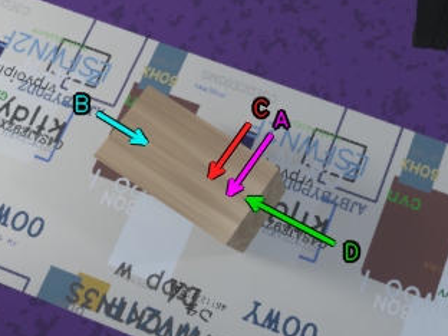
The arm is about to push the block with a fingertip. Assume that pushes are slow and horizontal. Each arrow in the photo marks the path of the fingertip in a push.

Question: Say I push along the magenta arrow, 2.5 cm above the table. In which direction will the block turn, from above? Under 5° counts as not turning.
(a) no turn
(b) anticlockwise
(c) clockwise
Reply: c
